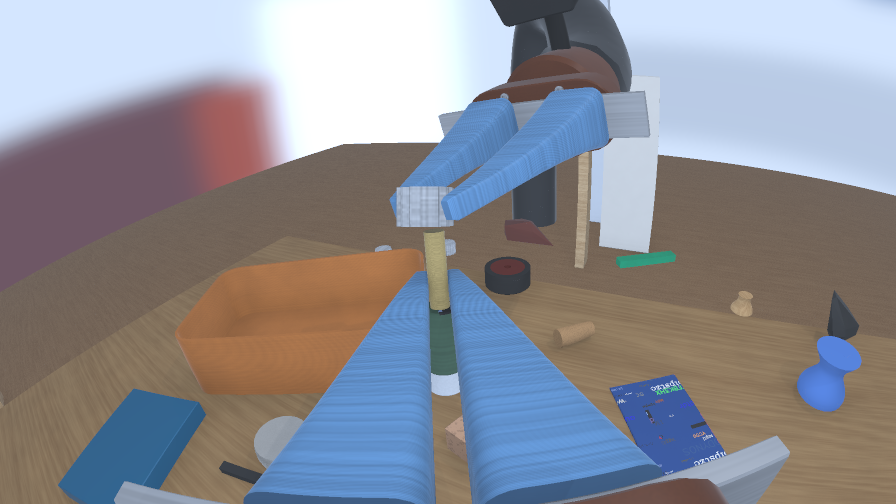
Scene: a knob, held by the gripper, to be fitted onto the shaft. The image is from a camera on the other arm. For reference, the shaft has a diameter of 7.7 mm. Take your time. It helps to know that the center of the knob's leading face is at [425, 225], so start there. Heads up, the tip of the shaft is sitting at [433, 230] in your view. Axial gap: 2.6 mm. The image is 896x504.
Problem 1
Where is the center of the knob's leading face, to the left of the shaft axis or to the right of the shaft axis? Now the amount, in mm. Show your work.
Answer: Leading end at [425, 225], shaft at [433, 230]
Gap along the axis ≈ 2.6 mm
Pushed straight on, it lands at [425, 232]
Its miss has a component of 8.2 px to the left
Scale that way ≈ 2.74 px/mm
Offset = 8.2 / 2.74 = 3.0 mm
Final answer: left, 3.0 mm

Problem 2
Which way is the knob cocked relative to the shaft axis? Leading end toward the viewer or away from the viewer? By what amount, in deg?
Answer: toward, 8°

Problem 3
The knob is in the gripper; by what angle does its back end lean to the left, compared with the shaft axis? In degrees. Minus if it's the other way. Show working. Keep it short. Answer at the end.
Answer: Leading end at [425, 225]
10 mm back along its center line: [425, 198]
If it were straight, that would be at [422, 198]
The difference has a component of 2.3 px to the right
At about 2.8 px/mm, that's 2.3 / 2.8 = 0.8 mm
Its back end leans asin(0.8 / 10) = 5° that way, so its leading end points to the left
Final answer: -5

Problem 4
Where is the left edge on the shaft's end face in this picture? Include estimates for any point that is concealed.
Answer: [423, 231]

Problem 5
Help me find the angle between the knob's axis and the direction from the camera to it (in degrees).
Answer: 87°

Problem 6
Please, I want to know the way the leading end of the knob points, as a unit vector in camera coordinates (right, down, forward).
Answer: [0.00, 0.99, 0.11]
